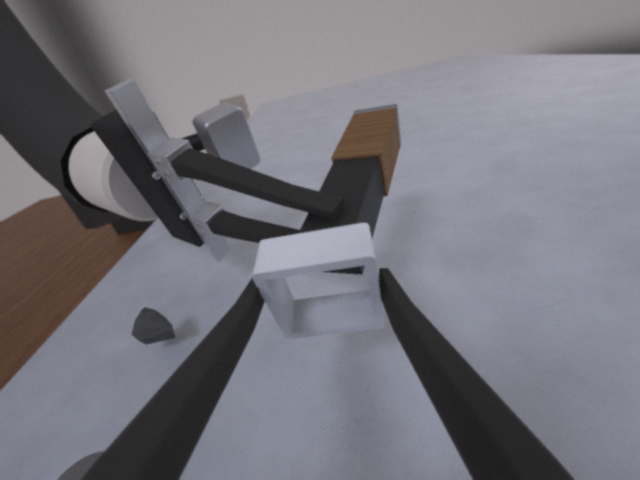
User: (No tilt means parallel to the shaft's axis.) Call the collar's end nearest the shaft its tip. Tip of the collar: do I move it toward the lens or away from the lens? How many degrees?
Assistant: Toward the lens, 10°

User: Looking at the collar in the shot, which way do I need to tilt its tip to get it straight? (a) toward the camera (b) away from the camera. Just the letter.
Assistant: a

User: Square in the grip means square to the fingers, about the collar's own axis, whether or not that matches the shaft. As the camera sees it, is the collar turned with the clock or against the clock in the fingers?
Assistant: against

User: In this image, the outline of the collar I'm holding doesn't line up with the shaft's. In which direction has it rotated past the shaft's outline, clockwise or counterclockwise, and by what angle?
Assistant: Clockwise, 3°.

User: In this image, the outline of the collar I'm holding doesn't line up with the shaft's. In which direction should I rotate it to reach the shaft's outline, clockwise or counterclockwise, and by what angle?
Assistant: Counterclockwise, 3°.

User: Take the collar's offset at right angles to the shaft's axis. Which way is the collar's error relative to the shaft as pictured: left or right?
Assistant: Left

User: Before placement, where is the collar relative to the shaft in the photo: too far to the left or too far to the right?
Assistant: It's too far to the left.

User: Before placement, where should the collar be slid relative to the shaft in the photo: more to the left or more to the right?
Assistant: It should be slid more to the right.

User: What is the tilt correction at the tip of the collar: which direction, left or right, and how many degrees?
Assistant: Right, 16°

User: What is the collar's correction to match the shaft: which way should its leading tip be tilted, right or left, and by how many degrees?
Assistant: Right, 16 degrees

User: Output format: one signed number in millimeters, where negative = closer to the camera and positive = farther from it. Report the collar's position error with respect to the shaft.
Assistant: -1.7

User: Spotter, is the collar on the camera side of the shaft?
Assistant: Yes

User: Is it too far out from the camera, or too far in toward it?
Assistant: Too far in toward the camera, 1.7 mm.
